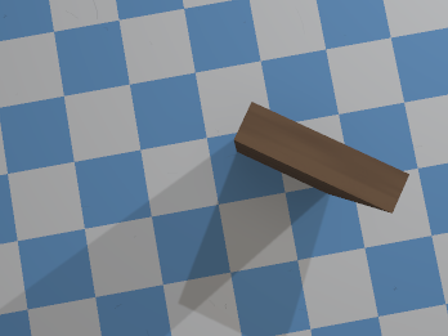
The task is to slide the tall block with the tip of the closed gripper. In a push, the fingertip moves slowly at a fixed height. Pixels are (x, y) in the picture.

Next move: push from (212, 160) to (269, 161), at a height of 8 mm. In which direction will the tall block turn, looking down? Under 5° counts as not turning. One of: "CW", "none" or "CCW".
CW
